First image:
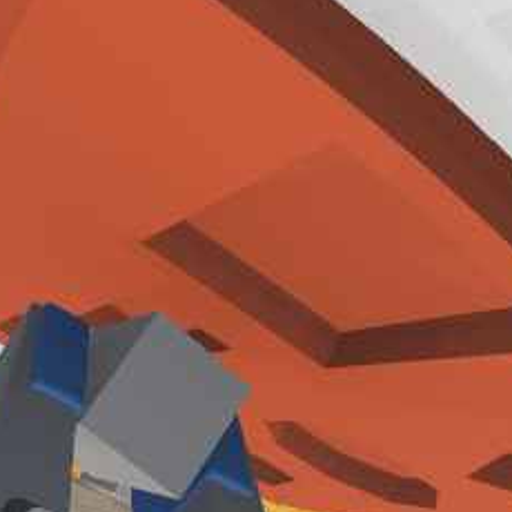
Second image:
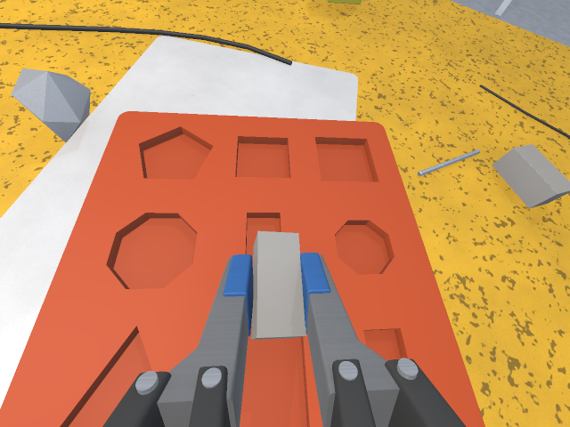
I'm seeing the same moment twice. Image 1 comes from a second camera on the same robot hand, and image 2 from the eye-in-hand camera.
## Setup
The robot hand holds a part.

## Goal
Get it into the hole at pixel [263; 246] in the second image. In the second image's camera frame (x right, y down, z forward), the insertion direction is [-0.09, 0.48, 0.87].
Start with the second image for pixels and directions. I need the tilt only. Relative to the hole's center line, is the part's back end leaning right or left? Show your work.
Leading end at (271, 289)
20 mm back along its center line: (280, 279)
If it were straight, that would be at (274, 279)
The difference has a component of 5.8 px right
At about 2.37 px/mm, that's 5.8 / 2.37 = 2.4 mm
Its back end leans asin(2.4 / 20) = 7° that way, so its leading end points left
=> right

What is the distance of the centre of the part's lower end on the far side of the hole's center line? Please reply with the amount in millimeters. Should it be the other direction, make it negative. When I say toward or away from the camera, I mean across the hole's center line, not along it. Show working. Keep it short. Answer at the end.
The second image: leading end at (271, 289), hole at (263, 246)
The first image: leading end at (153, 358), hole at (144, 331)
Let g be the gap along the axis, d the offset away from the second image's camera, and s the offset to the right in the second image
s ≈ 6.7 mm
In the second image it looks -20.6 mm out along the axis: 0.35 g + 0.93 d - 0.06 s = -20.6
In the first image it looks 3.4 mm out along the axis: 0.97 g + 0.24 d - 0.1 s = 3.4
Solving: g = 10.6 mm, d = -25.7 mm
=> -25.7

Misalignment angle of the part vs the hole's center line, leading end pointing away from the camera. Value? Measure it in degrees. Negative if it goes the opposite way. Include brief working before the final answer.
Leading end at (271, 289)
20 mm back along its center line: (280, 279)
If it were straight, that would be at (274, 279)
The difference has a component of 0.7 px farther from the camera
At about 2.39 px/mm, that's 0.7 / 2.39 = 0.3 mm
Its back end leans asin(0.3 / 20) = 1° that way, so its leading end points closer to the camera
=> -1
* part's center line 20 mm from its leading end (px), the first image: (88, 451)
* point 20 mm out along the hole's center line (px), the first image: (100, 414)
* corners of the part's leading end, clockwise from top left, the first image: (76, 335), (159, 310), (252, 389), (149, 393)
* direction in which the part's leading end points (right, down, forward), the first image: [0.56, -0.80, 0.21]
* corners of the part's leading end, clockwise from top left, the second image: (253, 246), (288, 248), (293, 337), (251, 339)
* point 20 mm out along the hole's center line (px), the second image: (264, 232)
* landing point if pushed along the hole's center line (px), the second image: (271, 293)
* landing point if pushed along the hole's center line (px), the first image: (180, 307)

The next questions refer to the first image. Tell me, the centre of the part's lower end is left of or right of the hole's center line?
right

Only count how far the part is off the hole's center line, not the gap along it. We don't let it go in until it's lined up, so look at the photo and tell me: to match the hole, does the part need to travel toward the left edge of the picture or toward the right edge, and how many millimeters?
Toward the left edge, 3.9 mm
